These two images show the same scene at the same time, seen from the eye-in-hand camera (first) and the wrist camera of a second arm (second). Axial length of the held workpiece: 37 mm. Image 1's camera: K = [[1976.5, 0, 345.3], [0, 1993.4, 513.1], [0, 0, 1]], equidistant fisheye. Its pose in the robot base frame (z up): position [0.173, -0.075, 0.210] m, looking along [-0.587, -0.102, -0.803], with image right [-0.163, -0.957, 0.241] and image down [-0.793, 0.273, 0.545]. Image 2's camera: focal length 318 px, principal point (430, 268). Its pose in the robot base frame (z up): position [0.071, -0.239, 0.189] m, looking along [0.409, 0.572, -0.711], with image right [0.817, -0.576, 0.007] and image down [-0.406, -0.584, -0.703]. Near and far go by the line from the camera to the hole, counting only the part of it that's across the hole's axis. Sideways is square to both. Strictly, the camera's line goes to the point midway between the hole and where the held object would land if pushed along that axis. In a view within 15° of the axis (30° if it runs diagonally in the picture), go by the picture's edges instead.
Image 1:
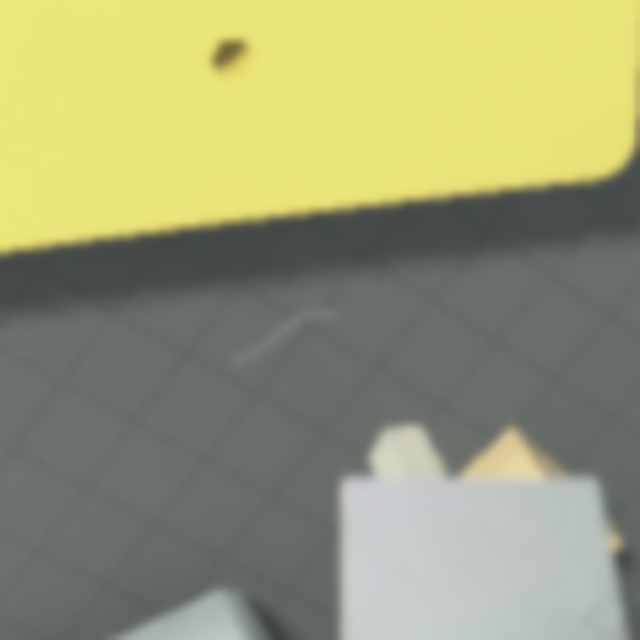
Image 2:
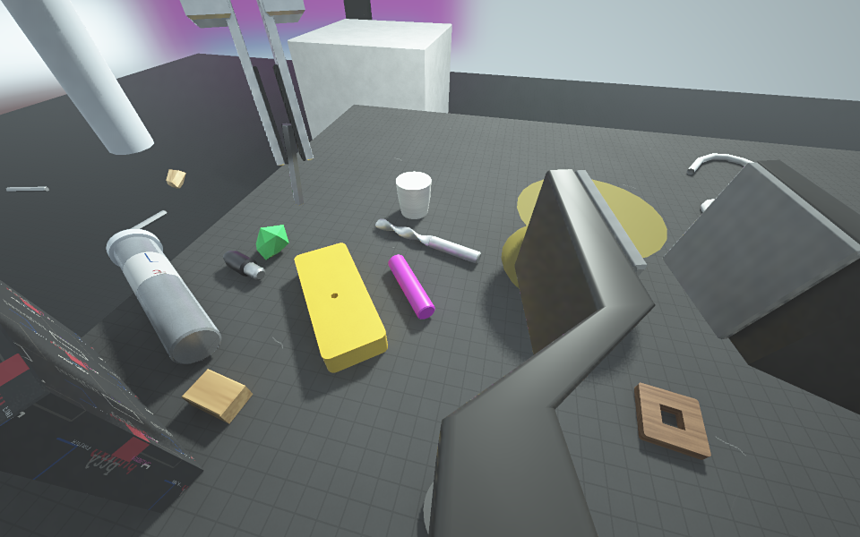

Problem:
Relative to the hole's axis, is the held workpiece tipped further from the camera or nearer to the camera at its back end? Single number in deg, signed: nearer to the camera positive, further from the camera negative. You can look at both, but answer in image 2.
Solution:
-5
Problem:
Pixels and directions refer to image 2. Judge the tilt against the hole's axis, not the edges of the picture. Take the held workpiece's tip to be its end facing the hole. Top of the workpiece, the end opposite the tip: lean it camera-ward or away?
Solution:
Camera-ward
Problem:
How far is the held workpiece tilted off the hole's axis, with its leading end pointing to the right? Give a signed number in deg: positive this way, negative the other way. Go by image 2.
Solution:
-9
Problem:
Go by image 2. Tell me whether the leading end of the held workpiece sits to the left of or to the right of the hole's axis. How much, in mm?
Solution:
left, 2.6 mm
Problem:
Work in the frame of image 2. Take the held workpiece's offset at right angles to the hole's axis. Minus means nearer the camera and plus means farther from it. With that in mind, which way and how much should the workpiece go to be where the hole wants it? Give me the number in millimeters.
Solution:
-1.8 mm
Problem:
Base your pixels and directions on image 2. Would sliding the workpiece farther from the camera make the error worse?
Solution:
Yes
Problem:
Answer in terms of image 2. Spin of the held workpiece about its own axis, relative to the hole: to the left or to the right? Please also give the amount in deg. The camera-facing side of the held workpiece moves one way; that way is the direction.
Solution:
Hard to tell from this view: somewhere between 21° left and 8° right. A closer look or another angle would help.
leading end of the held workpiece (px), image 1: (402, 453)
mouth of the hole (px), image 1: (232, 58)
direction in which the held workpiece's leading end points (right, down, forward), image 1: [-0.16, -0.43, 0.89]
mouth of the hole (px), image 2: (334, 295)
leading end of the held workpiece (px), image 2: (299, 203)
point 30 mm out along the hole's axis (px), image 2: (323, 262)
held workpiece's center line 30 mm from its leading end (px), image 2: (289, 140)
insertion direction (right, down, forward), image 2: [-0.01, 0.70, 0.71]
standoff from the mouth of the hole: 70.1 mm
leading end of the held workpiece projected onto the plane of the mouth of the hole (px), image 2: (330, 294)
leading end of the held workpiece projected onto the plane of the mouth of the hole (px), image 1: (215, 84)
